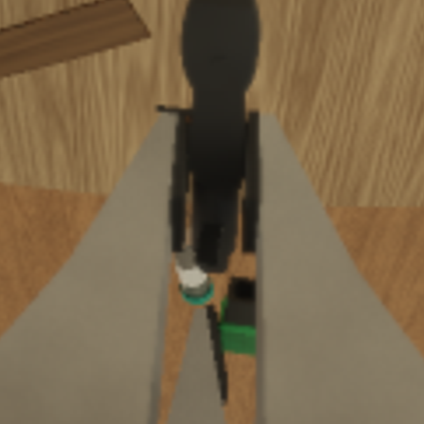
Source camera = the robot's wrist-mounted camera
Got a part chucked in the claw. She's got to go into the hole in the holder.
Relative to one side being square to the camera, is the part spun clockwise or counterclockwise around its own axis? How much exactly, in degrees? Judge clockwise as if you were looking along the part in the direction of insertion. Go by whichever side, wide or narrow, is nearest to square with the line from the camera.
Unclear from this view: probably between 24 deg clockwise and 10 deg counterclockwise. I'd look again from closer, or from another side.

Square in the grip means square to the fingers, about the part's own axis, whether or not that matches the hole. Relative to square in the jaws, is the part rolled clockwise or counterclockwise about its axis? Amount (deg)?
Hard to tell from this view: somewhere between 24 deg clockwise and 10 deg counterclockwise. A closer look or another angle would help.

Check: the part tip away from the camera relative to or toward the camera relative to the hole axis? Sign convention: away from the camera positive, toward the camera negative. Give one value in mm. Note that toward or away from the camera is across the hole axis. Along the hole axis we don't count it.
0.6

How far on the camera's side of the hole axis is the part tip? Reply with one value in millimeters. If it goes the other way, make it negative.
-0.6

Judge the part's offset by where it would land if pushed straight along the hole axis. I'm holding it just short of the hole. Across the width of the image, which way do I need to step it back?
To the right.

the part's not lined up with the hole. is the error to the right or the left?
to the left

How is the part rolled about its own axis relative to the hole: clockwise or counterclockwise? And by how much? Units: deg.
Unclear from this view: somewhere between 23 deg clockwise and 11 deg counterclockwise. I'd look again from closer, or from another side.

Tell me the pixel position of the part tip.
[212, 266]

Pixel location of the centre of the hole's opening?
[250, 290]

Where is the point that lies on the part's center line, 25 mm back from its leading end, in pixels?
[215, 199]

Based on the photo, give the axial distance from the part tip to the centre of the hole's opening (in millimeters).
8.4 mm

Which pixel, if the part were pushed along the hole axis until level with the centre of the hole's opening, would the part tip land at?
[212, 286]

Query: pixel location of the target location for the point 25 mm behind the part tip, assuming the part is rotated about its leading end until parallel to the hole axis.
[215, 199]

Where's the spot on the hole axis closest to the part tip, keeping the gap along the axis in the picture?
[252, 271]
